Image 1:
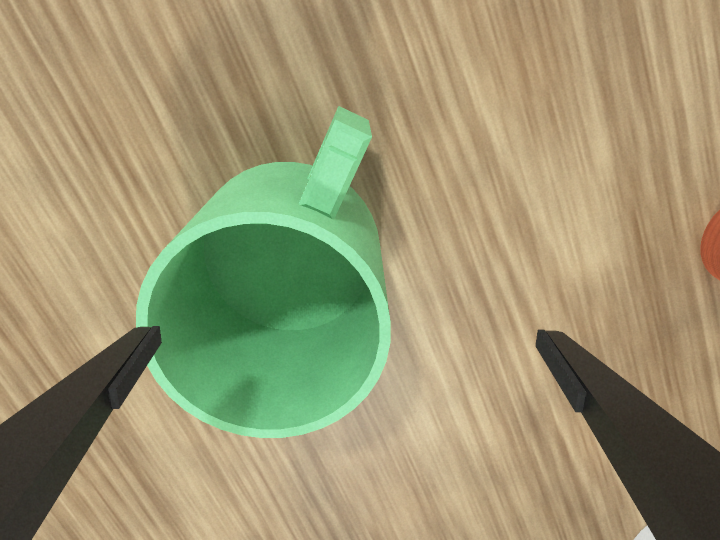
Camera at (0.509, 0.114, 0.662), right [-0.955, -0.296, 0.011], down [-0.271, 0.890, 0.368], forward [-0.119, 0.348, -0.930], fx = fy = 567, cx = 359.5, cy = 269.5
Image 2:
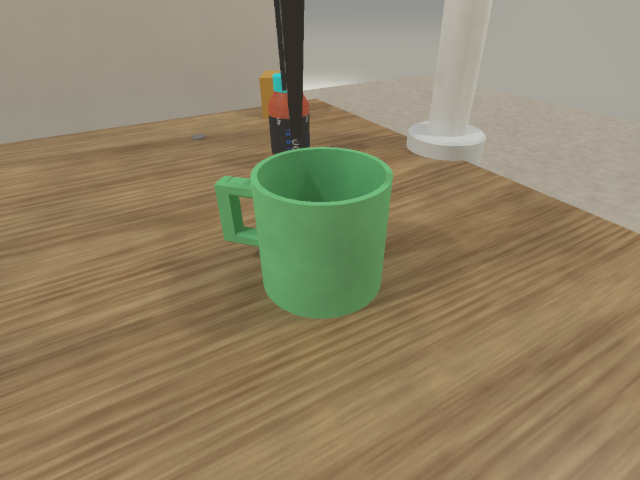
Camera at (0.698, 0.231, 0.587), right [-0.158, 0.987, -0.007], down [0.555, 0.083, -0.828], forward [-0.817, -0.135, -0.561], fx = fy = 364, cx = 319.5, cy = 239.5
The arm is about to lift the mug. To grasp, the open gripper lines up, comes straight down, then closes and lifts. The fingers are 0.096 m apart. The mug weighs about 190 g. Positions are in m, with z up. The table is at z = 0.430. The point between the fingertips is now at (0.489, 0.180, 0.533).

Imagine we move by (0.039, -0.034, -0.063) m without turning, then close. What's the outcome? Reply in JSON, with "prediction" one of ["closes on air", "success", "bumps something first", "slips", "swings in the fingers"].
{"prediction": "success"}
